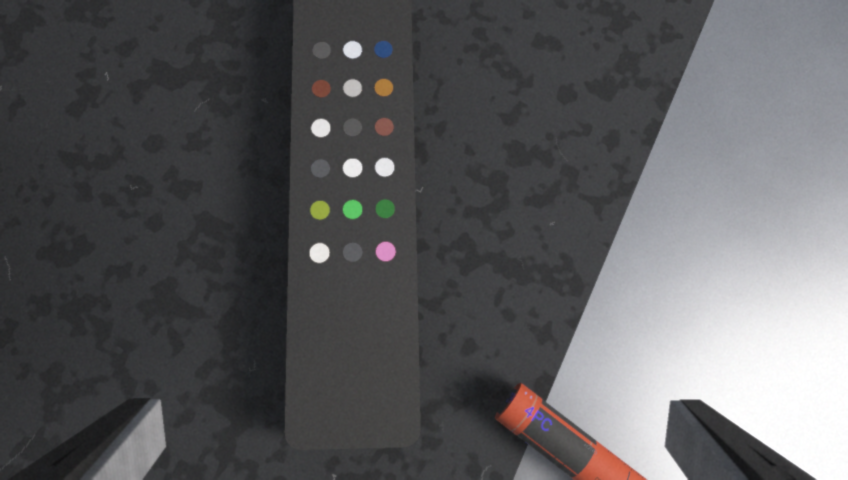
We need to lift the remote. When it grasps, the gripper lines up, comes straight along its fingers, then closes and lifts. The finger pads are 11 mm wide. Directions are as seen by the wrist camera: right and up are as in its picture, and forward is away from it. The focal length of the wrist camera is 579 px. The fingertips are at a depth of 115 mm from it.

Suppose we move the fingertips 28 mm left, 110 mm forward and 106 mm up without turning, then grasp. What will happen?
It's held firmly, and lifts cleanly.

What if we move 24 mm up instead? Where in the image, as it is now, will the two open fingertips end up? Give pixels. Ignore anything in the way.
[164, 303] and [665, 304]

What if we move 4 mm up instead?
[164, 400] and [665, 401]

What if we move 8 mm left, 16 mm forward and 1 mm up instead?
[159, 396] and [599, 397]

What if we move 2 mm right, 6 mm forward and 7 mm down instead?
[185, 446] and [660, 447]
